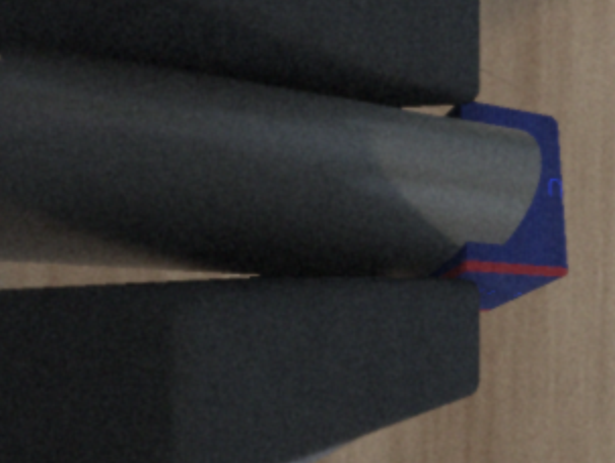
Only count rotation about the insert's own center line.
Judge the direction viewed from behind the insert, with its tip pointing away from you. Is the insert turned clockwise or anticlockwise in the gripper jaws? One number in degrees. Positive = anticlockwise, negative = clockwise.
15.0
